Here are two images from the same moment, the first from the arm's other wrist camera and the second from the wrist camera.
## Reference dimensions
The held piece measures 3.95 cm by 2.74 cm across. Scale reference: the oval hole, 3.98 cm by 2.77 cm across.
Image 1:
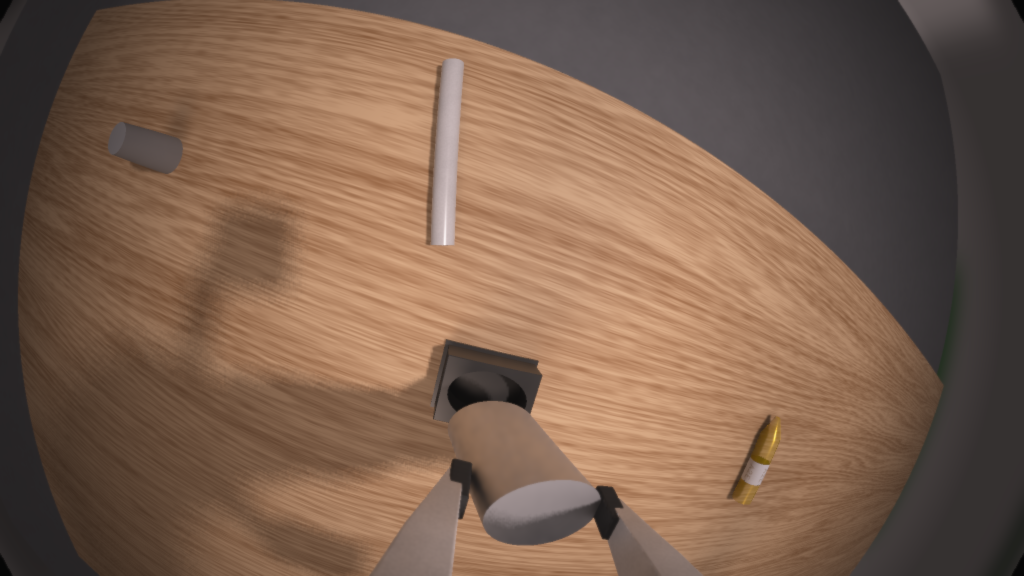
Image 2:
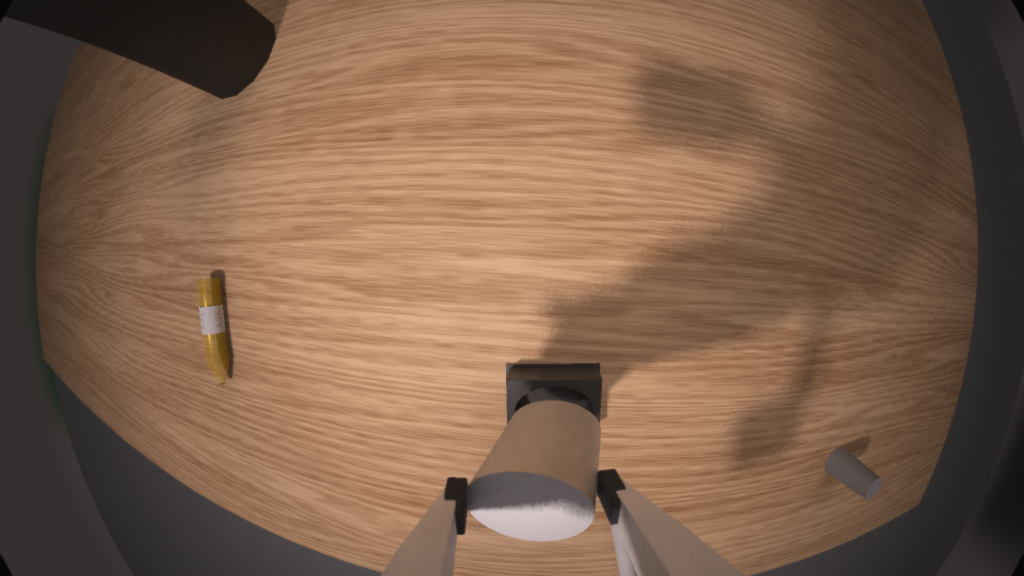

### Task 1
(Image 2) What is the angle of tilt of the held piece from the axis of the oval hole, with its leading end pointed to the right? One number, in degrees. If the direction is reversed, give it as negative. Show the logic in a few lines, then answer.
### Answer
Leading end at (554, 429)
50 mm back along its center line: (530, 498)
If it were straight, that would be at (560, 500)
The difference has a component of 29.4 px to the left
At about 3.3 px/mm, that's 29.4 / 3.3 = 8.9 mm
Its back end leans asin(8.9 / 50) = 10° that way, so its leading end points to the right
Final answer: 10
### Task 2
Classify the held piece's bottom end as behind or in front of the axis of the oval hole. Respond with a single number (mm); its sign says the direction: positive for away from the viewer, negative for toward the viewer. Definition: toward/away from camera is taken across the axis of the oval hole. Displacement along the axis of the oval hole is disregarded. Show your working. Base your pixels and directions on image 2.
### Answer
Image 2: leading end at (554, 429), oval hole at (554, 412)
Image 1: leading end at (493, 429), oval hole at (487, 398)
Let g be the gap along the axis, d the offset away from image 2's camera, and s the offset to the right in image 2
s ≈ -0.4 mm
In image 2 it looks 7.6 mm out along the axis: 0.41 g + 0.91 d = 7.6
In image 1 it looks 13.7 mm out along the axis: 0.4 g - 0.85 d - 0.33 s = 13.7
Solving: g = 26.4 mm, d = -3.5 mm
Final answer: -3.5
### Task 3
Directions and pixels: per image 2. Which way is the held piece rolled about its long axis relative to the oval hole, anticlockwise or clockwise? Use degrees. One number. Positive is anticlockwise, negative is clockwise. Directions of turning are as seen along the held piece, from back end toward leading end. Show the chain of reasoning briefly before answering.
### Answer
Across its leading end, its midline runs from (510, 425) to (600, 431)
Matched to the oval hole, that would run from (510, 425) to (600, 431)
So it's rolled about 0°
Final answer: 0
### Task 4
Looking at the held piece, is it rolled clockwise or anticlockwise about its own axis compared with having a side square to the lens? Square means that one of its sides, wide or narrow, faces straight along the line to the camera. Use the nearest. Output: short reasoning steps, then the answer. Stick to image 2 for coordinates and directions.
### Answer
Across its leading end, its midline runs from (510, 425) to (600, 431)
Square to the camera, that would run from (511, 415) to (598, 441)
So it's rolled about 14° anticlockwise
Final answer: anticlockwise
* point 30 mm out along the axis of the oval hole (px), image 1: (494, 426)
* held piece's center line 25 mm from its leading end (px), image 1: (512, 462)
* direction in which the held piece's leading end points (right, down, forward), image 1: [-0.33, -0.14, 0.93]
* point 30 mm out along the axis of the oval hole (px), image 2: (556, 440)
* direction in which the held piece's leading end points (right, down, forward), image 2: [0.25, -0.08, 0.96]
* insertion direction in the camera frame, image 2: [0.07, -0.07, 0.99]
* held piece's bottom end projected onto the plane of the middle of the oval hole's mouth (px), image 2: (552, 406)
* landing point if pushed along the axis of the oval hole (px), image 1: (487, 405)
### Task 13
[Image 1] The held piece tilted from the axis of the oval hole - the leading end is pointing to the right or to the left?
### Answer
left
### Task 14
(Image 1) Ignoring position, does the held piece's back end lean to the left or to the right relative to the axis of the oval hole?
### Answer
right
